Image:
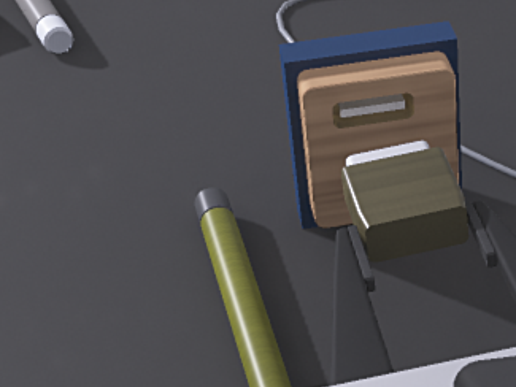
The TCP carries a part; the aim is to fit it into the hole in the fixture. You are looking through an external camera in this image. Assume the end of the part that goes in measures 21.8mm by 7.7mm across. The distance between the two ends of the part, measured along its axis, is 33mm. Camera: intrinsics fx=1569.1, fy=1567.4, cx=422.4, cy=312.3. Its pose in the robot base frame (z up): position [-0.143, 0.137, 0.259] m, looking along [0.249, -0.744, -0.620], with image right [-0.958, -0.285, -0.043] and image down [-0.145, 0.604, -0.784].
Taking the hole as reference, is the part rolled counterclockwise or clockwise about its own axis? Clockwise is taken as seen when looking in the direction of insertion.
Counterclockwise
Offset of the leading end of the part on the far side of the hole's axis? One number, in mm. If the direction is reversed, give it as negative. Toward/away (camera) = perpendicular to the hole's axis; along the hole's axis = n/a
1.5
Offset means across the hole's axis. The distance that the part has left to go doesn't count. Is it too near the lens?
No
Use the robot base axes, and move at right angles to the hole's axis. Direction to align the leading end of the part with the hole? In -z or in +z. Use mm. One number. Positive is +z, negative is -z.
1.6
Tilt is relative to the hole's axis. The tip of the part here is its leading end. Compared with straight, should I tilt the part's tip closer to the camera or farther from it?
Farther from the camera.
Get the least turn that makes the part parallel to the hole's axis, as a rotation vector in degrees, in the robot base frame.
[1, 1, -1]
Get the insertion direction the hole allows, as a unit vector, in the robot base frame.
[0.48, -0.88, 0.00]
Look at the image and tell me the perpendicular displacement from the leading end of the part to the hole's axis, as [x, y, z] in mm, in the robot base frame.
[-0.4, -0.2, 1.6]
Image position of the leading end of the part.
[387, 159]
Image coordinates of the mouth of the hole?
[373, 110]
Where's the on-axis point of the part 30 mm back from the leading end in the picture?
[414, 226]
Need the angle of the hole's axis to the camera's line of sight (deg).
32°
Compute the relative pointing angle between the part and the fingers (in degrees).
7°
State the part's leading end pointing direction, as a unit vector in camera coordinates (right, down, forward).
[-0.23, -0.61, 0.75]
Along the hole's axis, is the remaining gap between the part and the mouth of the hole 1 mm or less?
No
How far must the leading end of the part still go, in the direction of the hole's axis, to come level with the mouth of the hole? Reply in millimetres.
22.3 mm
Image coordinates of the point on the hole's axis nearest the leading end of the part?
[389, 154]
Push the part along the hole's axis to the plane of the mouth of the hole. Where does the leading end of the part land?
[372, 116]
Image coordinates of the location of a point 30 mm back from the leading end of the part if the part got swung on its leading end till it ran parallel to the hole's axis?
[411, 224]
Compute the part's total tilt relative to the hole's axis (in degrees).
2°
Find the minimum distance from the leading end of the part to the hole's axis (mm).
1.7 mm
